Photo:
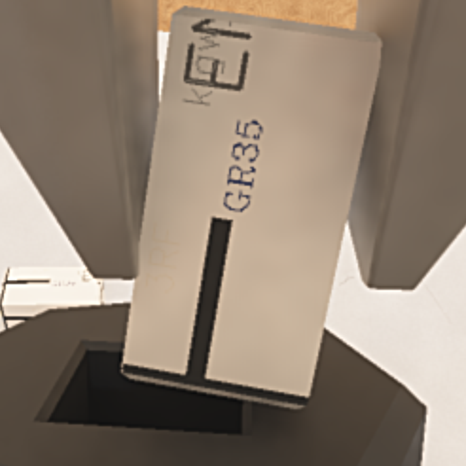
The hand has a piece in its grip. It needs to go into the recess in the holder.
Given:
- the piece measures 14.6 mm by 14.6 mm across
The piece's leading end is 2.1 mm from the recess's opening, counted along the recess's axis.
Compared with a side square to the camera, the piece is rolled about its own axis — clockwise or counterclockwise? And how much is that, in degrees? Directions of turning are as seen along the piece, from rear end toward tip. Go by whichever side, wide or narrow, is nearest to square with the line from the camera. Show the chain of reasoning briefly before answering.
Across its tip, its midline runs from (141, 347) to (290, 373)
Square to the camera, that would run from (141, 346) to (290, 374)
So it's rolled about 2° counterclockwise
Final answer: Counterclockwise, 2 degrees
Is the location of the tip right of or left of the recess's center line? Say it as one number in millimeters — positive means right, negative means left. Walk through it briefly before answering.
Tip at (214, 360), recess at (154, 381)
Gap along the axis ≈ 2.1 mm
Pushed straight in, it lands at (214, 382)
Its miss has a component of 60.2 px right
Scale that way ≈ 11.3 px/mm
Offset = 60.2 / 11.3 = 5.3 mm
Final answer: 5.3
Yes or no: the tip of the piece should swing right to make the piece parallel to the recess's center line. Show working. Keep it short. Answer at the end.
Tip at (214, 360)
20 mm back along its center line: (254, 133)
If it were straight, that would be at (220, 131)
The difference has a component of 34.4 px right
At about 12.4 px/mm, that's 34.4 / 12.4 = 2.8 mm
Its rear end leans asin(2.8 / 20) = 8° that way, so its tip points left
Final answer: Yes
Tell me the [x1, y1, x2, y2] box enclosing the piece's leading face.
[129, 321, 295, 408]
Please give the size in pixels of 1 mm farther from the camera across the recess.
4.9
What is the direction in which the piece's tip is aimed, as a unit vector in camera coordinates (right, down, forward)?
[-0.14, 0.96, 0.25]
